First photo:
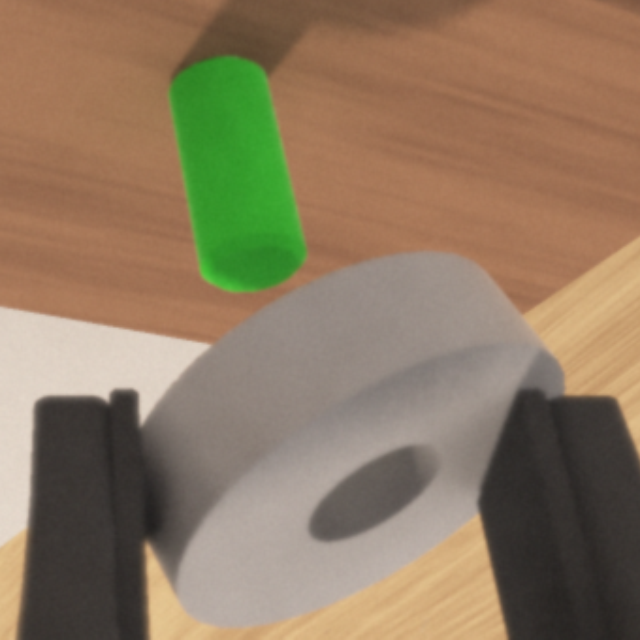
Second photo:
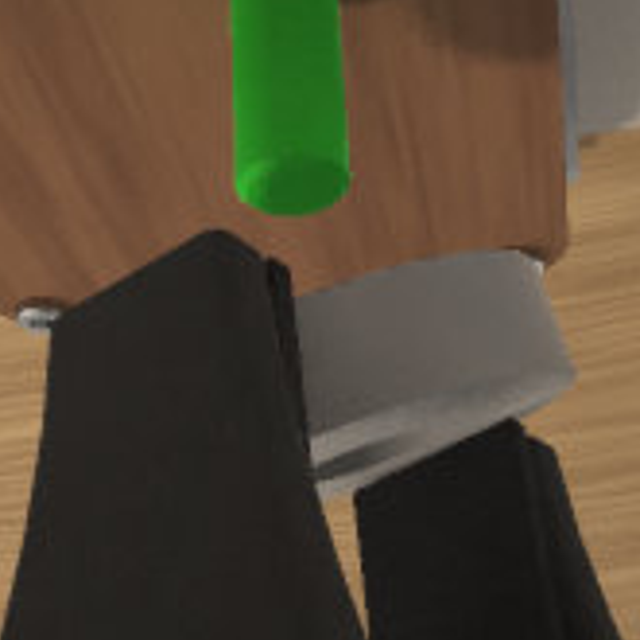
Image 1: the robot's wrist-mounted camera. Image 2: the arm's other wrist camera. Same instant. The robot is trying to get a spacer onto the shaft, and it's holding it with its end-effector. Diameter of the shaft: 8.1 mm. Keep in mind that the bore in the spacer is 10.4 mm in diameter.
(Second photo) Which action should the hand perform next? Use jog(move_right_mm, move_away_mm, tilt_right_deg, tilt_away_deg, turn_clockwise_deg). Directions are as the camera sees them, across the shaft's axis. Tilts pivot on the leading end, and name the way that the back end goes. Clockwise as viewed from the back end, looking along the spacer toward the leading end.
jog(-1.8, -1.1, -17, -11, 0)
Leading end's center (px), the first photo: [312, 398]
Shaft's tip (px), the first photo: [255, 269]
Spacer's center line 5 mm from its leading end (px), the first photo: [350, 455]
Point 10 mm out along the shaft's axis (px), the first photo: [280, 392]
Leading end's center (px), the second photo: [325, 343]
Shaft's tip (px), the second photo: [293, 193]
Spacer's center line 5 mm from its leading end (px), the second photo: [350, 413]
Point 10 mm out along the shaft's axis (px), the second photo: [298, 324]
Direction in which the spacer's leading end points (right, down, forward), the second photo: [-0.27, -0.85, 0.45]
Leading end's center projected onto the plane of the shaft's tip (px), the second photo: [319, 199]
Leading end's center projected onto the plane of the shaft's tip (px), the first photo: [282, 262]
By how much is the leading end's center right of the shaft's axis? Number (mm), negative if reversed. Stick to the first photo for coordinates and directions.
2.1
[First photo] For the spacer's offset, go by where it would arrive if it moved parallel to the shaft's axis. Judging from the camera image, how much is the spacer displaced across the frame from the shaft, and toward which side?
2.1 mm toward the right
